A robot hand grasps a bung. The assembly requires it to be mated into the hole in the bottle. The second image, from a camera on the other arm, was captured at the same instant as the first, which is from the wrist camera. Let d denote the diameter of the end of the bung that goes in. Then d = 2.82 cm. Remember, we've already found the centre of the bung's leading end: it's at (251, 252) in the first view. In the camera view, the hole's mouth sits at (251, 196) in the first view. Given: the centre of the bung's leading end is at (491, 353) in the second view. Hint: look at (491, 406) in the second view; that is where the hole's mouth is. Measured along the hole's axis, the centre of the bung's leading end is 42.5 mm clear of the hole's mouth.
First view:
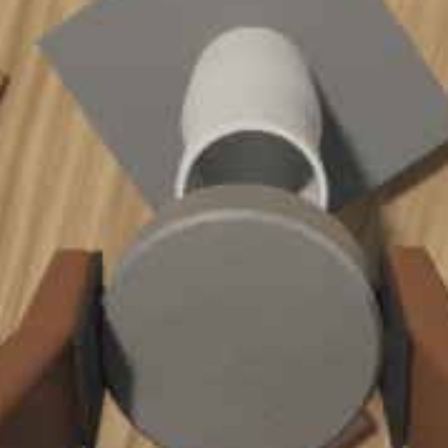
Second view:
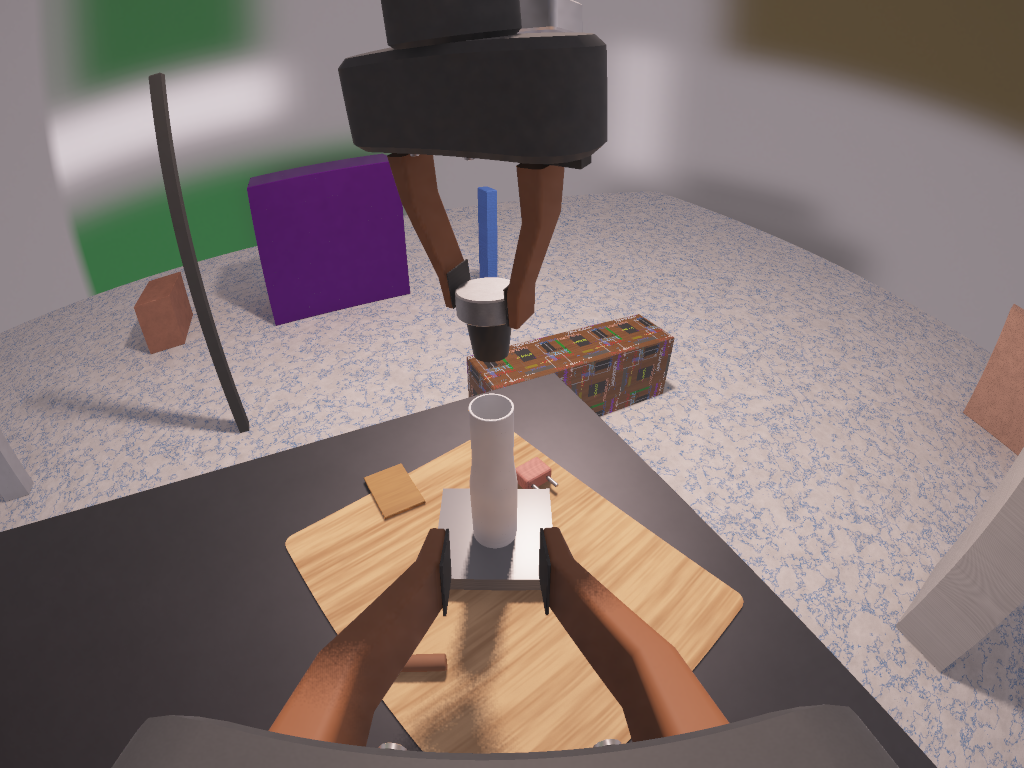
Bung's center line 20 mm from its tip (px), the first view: (246, 290)
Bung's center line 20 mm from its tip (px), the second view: (489, 325)
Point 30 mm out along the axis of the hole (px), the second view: (490, 370)
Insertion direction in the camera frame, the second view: [-0.01, 0.82, 0.57]
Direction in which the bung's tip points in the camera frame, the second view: [0.03, 0.83, 0.55]
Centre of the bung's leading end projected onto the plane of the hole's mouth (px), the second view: (492, 405)
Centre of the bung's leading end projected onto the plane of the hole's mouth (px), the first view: (251, 190)
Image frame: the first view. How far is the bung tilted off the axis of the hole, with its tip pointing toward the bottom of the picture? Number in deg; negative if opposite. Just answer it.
0
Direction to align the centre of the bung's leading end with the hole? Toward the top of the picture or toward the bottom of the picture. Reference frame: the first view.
Down
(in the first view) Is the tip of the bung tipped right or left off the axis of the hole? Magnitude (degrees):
Right, 2 degrees
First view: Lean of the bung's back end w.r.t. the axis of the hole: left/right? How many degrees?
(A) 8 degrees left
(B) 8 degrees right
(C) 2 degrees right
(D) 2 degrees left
D
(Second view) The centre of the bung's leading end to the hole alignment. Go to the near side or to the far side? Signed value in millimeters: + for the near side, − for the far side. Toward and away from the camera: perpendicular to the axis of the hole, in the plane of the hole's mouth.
1
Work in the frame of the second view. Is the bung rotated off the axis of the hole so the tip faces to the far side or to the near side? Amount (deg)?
Near side, 1 degree
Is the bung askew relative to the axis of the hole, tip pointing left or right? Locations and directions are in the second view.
Right
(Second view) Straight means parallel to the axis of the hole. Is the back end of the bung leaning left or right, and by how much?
Left, 2°
